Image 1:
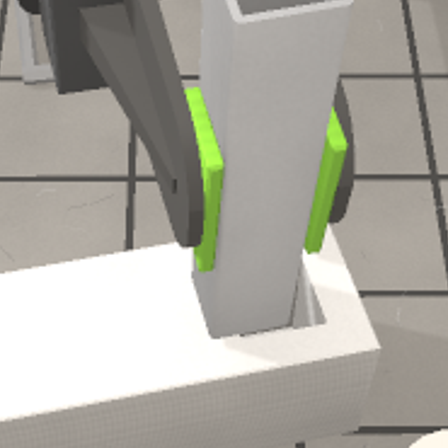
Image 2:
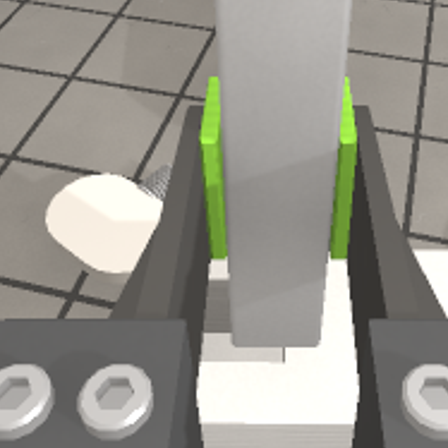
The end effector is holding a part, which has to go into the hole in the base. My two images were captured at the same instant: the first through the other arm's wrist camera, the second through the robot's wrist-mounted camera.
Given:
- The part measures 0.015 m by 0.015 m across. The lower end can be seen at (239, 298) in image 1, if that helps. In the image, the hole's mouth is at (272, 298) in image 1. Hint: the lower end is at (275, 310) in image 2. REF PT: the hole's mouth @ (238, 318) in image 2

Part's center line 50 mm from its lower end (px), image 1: (266, 75)
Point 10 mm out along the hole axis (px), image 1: (276, 259)
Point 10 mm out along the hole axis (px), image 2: (237, 287)
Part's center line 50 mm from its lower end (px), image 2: (280, 71)
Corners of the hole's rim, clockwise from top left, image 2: (197, 278), (284, 279), (284, 362), (187, 361)
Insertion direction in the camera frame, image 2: [-0.02, 0.73, 0.69]
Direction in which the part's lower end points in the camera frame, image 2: [-0.02, 0.79, 0.61]
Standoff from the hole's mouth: 2.1 mm
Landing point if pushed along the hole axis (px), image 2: (275, 316)
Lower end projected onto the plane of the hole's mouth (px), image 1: (239, 306)

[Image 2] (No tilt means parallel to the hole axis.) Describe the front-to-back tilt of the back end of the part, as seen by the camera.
Leaning away from the camera

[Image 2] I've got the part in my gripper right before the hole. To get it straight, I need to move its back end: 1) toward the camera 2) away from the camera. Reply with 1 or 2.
1

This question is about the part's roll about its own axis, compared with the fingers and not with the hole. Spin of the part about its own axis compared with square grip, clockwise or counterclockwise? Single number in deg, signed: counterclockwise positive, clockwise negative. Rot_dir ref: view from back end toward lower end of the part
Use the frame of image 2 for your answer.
1

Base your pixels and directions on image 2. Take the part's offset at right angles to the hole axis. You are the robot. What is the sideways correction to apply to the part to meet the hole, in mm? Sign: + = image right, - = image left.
-6.6 mm

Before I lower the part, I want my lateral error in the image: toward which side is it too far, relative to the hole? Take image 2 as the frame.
The right.

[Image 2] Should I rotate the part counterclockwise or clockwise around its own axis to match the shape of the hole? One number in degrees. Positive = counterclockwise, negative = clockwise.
-1
